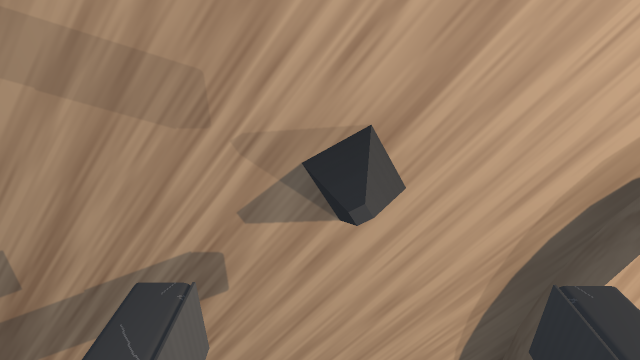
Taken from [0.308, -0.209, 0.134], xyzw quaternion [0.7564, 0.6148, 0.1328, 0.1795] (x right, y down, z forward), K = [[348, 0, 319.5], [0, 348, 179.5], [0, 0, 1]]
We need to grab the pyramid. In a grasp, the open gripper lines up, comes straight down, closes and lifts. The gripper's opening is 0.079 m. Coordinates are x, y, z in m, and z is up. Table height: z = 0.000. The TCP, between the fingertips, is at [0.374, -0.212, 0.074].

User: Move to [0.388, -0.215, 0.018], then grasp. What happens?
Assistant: It slips out as the fingers close.

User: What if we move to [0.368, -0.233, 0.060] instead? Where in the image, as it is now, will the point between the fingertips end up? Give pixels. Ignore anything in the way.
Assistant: [284, 272]

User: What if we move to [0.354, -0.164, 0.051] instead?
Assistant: [537, 165]

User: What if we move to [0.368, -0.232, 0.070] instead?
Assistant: [285, 299]

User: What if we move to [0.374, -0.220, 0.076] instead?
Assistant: [337, 328]

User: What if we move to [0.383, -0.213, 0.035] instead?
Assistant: [359, 247]
